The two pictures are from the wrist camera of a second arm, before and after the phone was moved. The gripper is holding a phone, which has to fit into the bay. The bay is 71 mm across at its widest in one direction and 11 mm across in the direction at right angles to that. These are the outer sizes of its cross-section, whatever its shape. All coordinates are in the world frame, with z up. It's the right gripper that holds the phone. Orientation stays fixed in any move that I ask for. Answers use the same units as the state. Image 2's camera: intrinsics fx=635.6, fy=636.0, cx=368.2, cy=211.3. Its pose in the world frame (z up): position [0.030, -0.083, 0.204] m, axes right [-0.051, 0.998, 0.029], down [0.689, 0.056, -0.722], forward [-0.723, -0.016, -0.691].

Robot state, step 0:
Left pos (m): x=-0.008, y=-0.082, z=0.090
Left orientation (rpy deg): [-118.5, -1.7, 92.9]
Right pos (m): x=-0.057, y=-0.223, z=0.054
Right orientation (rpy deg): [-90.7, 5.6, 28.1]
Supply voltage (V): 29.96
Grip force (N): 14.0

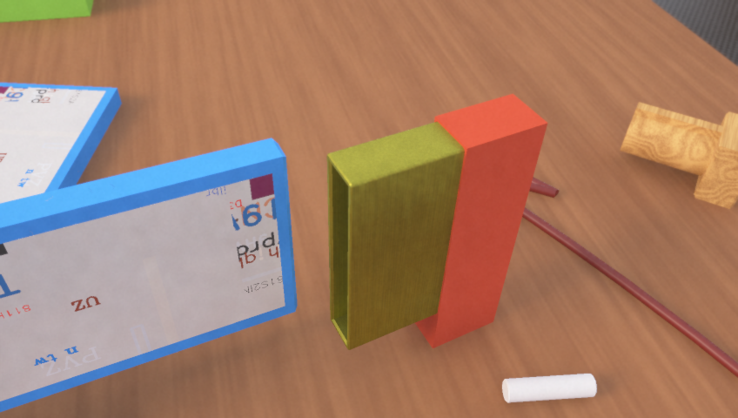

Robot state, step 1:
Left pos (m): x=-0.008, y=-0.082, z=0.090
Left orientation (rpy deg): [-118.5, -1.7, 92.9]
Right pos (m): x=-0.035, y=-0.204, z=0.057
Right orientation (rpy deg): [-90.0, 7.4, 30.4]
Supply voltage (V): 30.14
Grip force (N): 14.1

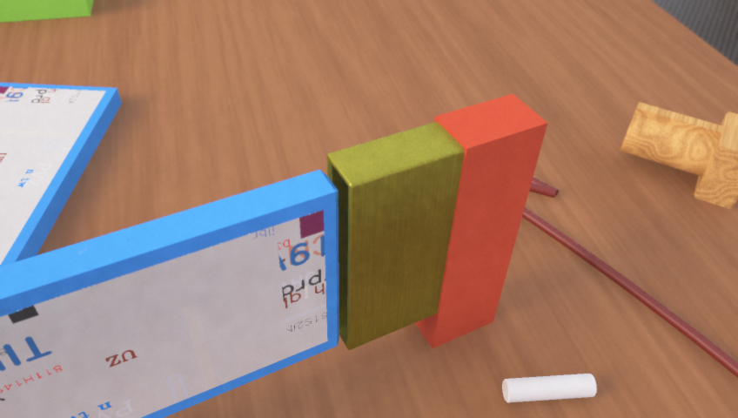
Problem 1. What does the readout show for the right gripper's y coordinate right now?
-0.204 m
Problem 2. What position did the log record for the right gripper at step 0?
x=-0.057, y=-0.223, z=0.054
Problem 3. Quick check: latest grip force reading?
14.1 N
